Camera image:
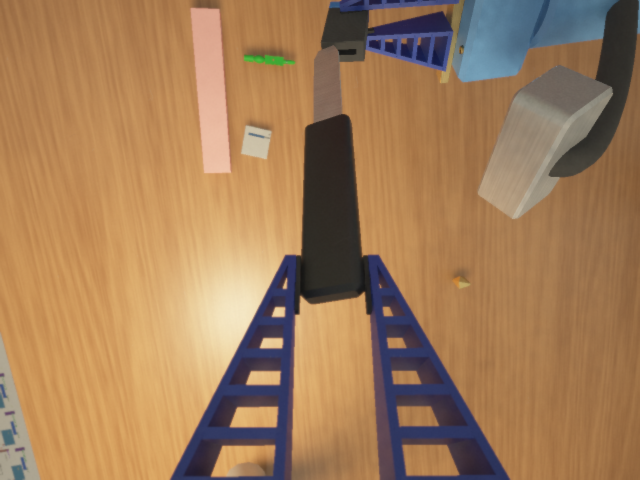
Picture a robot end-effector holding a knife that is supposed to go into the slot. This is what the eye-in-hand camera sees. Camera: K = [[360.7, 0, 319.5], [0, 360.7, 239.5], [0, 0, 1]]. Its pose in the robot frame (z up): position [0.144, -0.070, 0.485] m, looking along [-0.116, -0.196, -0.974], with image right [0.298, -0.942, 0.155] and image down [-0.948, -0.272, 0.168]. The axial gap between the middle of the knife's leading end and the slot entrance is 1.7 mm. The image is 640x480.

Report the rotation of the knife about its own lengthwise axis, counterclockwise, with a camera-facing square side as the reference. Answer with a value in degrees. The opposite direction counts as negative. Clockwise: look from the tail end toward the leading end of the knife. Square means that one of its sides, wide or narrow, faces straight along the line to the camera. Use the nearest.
19

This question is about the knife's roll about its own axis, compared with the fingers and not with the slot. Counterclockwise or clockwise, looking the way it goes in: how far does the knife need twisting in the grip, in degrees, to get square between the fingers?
clockwise, 22 degrees

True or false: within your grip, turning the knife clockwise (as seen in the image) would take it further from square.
False

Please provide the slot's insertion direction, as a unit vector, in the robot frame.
[0.77, 0.00, -0.64]

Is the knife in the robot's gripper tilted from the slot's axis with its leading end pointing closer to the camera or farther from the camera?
Farther

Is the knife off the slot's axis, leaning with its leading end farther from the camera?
Yes

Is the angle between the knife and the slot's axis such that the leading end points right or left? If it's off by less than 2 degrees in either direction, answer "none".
Left

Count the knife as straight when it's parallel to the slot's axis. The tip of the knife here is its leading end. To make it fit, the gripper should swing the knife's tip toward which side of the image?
Right

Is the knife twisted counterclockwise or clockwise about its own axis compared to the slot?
Counterclockwise

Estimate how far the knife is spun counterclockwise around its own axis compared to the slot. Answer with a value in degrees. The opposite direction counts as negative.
15

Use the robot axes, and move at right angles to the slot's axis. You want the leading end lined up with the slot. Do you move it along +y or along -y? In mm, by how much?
-y, 9.5 mm
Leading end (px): (326, 48)
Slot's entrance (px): (342, 52)
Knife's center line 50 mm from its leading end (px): (327, 105)
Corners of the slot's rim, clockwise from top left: (329, 49), (356, 48), (356, 54), (329, 55)
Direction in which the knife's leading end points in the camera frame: [0.00, -0.84, 0.55]
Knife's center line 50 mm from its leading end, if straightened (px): (313, 105)
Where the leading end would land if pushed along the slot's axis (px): (326, 47)
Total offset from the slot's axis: 9.6 mm
